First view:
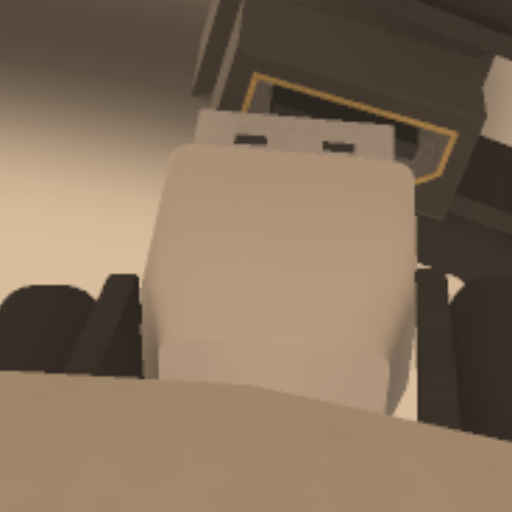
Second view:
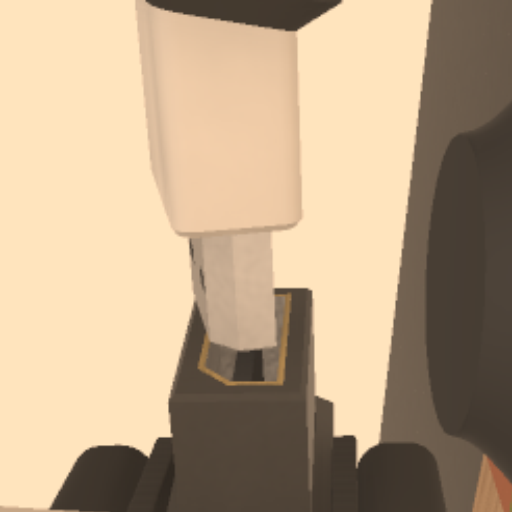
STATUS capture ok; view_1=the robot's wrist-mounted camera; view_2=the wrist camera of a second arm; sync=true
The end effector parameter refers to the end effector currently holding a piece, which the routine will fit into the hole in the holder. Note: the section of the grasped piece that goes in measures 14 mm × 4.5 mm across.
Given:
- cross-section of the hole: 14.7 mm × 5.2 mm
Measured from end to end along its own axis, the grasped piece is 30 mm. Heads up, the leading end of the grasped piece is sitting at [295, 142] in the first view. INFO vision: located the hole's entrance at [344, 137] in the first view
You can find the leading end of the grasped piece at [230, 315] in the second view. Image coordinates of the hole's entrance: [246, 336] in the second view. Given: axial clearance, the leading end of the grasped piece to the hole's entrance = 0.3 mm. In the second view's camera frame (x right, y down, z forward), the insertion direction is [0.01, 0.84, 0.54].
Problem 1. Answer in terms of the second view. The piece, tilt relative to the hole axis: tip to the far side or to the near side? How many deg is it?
Near side, 1 degree
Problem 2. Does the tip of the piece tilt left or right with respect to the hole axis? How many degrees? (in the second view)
0 degrees
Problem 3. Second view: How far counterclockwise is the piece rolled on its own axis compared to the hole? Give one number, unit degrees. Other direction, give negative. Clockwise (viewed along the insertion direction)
13
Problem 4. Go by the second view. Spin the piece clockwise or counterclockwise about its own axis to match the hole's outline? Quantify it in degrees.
Clockwise, 13 degrees
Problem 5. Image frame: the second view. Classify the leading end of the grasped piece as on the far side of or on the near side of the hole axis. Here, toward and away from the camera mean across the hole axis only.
Far side
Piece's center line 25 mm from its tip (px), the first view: [277, 339]
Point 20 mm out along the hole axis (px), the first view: [343, 289]
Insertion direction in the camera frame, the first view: [-0.02, -0.58, 0.81]
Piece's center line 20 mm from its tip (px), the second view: [212, 39]
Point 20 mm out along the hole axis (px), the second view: [229, 55]
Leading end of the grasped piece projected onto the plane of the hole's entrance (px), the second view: [230, 318]
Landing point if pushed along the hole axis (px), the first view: [295, 141]
